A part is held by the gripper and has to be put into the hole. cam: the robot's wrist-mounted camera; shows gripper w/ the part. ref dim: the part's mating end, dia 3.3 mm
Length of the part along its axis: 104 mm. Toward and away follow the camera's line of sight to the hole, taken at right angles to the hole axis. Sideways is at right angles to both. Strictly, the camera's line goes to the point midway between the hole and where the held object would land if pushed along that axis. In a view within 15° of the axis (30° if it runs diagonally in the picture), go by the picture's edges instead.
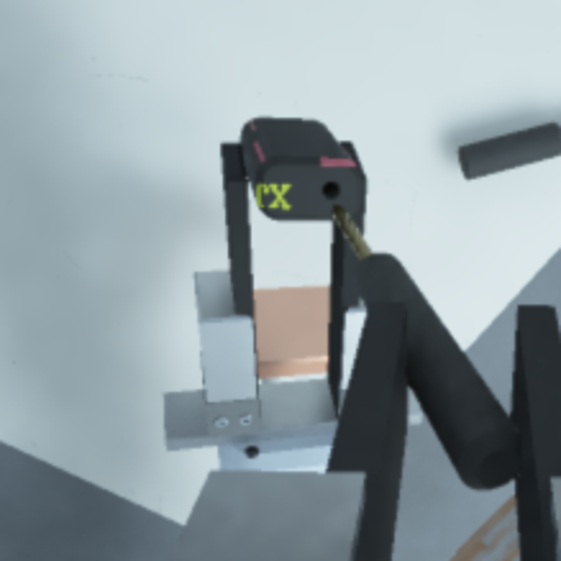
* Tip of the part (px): (334, 205)
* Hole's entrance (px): (331, 190)
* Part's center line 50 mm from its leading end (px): (390, 294)
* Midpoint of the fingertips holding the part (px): (460, 360)
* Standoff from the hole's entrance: 11.9 mm
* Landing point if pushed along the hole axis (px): (325, 190)
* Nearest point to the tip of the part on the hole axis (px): (340, 204)
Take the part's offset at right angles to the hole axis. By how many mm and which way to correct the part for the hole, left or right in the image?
1.2 mm right
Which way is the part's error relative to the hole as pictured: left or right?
Left
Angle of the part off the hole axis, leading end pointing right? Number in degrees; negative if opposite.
-0.5
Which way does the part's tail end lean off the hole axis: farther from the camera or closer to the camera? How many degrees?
Farther, 2.0°
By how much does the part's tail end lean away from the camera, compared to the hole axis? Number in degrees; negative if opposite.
2.0
